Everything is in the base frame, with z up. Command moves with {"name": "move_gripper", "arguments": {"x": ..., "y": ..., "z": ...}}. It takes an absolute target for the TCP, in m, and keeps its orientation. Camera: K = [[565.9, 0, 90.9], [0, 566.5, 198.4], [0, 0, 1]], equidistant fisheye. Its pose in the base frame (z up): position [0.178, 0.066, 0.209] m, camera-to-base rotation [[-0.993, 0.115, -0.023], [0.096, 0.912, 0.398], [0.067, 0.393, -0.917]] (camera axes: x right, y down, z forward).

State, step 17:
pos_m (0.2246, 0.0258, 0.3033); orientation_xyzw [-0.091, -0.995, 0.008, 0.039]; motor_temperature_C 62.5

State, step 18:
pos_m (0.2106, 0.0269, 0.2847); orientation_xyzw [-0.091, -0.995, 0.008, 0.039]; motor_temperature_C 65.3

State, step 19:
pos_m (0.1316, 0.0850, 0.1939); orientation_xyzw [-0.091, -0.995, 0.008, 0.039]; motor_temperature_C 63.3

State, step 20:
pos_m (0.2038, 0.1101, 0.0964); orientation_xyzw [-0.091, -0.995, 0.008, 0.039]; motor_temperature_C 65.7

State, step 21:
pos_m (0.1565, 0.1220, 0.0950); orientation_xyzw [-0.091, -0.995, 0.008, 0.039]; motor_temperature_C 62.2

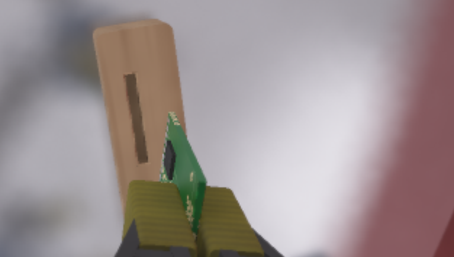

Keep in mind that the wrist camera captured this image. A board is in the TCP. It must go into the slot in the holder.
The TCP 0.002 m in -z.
{"name": "move_gripper", "arguments": {"x": 0.1565, "y": 0.1220, "z": 0.0930}}
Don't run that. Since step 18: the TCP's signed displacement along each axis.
(-0.0541, 0.0951, -0.1897)
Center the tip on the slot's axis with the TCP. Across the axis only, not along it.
{"name": "move_gripper", "arguments": {"x": 0.1570, "y": 0.1217, "z": 0.0950}}
